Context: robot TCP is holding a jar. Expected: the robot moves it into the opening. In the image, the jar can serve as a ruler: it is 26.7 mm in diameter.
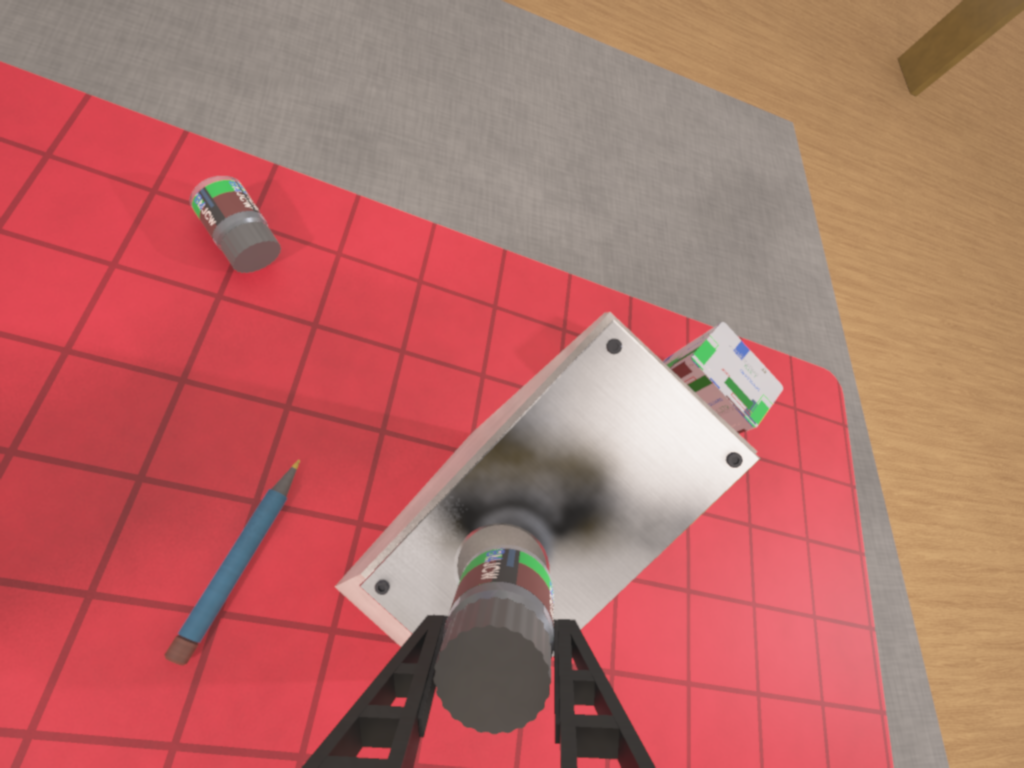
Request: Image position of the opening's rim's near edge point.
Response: (508, 527)

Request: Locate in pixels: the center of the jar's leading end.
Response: (506, 585)

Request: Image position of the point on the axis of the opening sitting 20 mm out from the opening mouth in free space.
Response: (495, 602)

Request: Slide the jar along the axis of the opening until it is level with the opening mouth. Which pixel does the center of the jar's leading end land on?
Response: (509, 569)

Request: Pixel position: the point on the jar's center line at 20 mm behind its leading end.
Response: (500, 623)

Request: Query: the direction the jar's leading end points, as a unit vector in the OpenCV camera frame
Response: [0.07, -0.13, 0.99]

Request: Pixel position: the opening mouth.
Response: (501, 569)

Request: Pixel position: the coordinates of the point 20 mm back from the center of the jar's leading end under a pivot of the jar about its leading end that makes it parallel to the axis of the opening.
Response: (501, 623)

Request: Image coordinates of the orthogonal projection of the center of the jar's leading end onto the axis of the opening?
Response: (498, 586)

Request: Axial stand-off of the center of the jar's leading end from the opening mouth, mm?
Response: 11 mm

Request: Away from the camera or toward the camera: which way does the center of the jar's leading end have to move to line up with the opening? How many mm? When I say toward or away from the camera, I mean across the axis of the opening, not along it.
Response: Away, 1 mm

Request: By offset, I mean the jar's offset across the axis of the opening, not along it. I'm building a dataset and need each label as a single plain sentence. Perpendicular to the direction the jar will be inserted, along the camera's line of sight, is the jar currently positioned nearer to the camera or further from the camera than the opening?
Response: It is positioned nearer to the camera.
